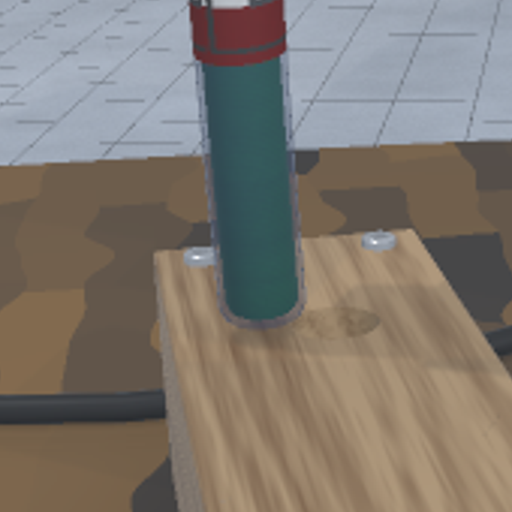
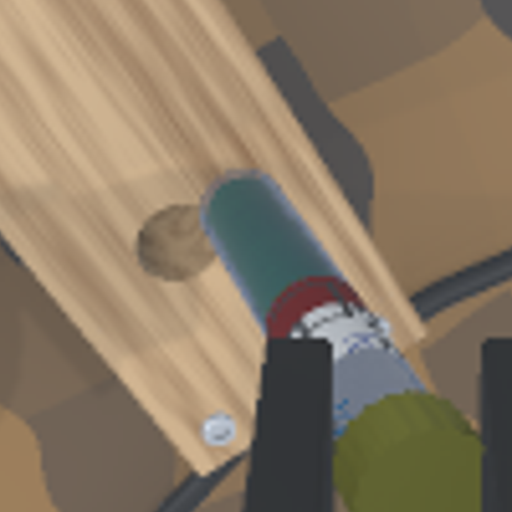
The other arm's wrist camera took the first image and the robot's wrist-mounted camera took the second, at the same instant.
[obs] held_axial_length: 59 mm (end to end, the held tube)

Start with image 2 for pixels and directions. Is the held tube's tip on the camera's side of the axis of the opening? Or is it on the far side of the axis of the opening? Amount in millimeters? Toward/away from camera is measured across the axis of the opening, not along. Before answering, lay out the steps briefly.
Image 2: tip at (239, 205), opening at (179, 243)
Image 1: tip at (263, 311), opening at (335, 322)
Let g be the gap along the axis, d the offset away from image 2's camera, and s the offset to the right in image 2
s ≈ 7.6 mm
In image 2 it looks -1.0 mm out along the axis: 0.54 g + 0.84 d - 0.03 s = -1.0
In image 1 it looks 1.6 mm out along the axis: 0.93 g + 0.36 d = 1.6
Solving: g = 2.8 mm, d = -2.7 mm
Answer: 2.7 mm to the camera's side
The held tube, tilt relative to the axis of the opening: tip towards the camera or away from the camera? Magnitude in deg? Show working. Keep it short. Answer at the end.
If it were straight, the held tube would be seen about 32° from end-on
It's seen about 26° from end-on
Its back end leans 32 - 26 = 6° towards the camera, so its tip points away from the camera
Answer: 6 deg away
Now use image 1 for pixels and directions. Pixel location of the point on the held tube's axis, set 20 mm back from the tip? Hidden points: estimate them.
(247, 136)
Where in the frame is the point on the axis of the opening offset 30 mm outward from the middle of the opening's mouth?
(325, 50)
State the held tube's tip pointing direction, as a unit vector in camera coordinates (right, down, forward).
[0.00, 0.89, 0.45]
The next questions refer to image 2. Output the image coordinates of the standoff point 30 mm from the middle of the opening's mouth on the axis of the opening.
(250, 398)
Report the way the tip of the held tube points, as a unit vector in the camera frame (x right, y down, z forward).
[-0.32, -0.50, 0.80]
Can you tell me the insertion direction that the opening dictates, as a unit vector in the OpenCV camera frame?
[-0.33, -0.60, 0.73]
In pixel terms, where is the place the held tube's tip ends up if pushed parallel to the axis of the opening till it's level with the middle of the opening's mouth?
(233, 194)
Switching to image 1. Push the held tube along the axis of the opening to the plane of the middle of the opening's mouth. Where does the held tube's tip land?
(264, 334)
